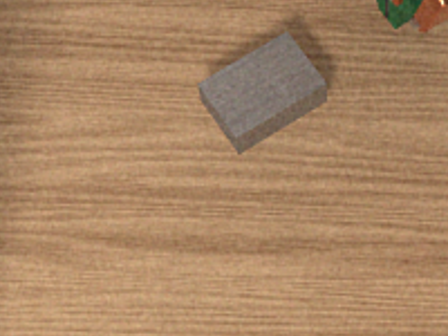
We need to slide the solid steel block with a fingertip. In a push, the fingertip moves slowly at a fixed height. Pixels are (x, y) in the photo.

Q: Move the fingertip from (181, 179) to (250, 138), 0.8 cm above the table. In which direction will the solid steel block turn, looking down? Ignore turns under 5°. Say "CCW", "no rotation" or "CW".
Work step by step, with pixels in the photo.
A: In the photo, it goes mostly right.
The center of mass is at (263, 92).
The push's line passes below the center of mass.
Pushing right, below the center of mass, turns it counterclockwise.
Answer: CCW
